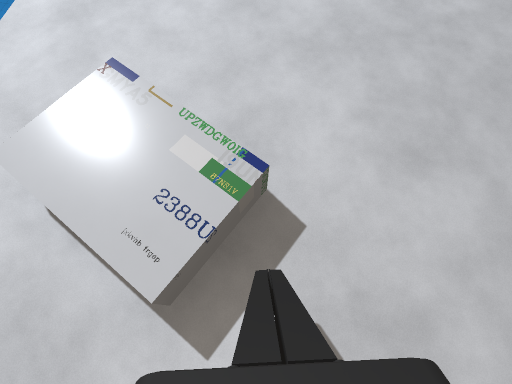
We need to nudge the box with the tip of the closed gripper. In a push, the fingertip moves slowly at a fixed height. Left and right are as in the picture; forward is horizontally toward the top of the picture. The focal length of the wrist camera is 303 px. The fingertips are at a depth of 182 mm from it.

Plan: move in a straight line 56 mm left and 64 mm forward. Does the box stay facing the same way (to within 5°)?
No.

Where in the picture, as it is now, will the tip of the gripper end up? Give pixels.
[183, 176]
